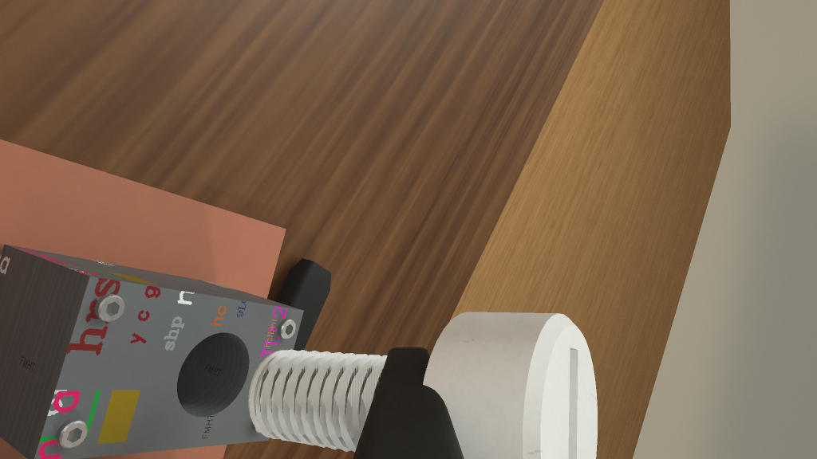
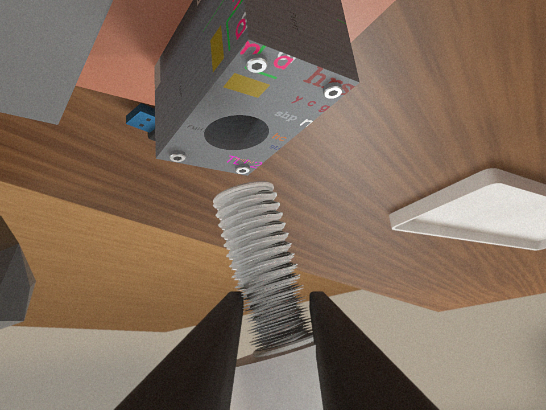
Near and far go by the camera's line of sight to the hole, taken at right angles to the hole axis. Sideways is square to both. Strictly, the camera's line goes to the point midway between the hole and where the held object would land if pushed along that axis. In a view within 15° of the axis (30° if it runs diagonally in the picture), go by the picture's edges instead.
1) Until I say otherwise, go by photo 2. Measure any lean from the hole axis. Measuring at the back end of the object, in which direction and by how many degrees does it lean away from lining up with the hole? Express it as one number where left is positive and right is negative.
-10°

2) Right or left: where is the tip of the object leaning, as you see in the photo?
left

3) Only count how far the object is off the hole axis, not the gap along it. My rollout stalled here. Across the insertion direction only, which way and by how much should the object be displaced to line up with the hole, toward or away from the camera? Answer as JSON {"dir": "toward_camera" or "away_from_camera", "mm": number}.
{"dir": "toward_camera", "mm": 2}

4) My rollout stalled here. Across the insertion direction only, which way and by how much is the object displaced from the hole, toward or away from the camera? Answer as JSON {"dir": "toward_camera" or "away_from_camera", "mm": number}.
{"dir": "away_from_camera", "mm": 2}

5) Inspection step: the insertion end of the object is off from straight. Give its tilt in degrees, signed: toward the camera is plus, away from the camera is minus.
8°
